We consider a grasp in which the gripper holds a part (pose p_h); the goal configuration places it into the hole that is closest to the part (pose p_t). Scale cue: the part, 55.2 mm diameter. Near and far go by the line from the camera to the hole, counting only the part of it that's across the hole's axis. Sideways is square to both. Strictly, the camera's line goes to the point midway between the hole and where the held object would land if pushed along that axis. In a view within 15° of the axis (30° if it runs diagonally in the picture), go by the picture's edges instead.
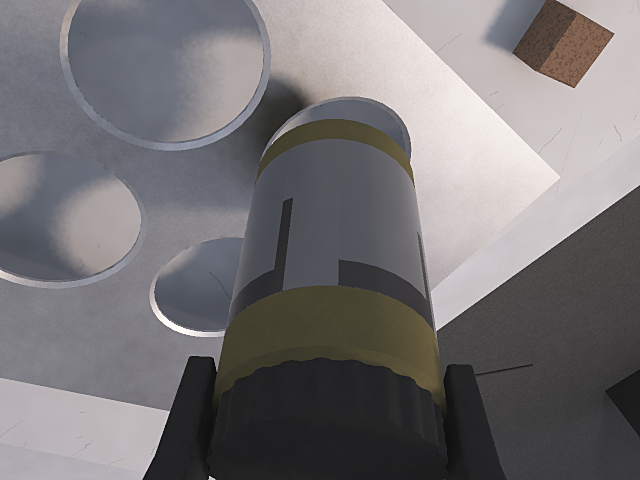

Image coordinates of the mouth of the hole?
(336, 169)
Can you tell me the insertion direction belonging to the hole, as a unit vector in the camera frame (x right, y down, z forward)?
[-0.28, -0.65, 0.71]
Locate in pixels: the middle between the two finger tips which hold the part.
(329, 384)
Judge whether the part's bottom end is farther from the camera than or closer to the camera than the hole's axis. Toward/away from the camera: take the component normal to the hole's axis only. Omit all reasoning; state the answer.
Closer
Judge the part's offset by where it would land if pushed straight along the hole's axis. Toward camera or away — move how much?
8.8 mm away from the camera.
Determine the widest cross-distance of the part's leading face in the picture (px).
144
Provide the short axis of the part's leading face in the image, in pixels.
115
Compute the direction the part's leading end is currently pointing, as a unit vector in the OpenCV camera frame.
[0.03, -0.68, 0.73]
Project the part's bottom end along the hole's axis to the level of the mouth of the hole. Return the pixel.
(321, 157)
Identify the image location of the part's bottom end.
(335, 183)
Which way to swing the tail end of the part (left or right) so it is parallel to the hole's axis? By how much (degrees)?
17° right
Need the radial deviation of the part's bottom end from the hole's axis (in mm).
9.3
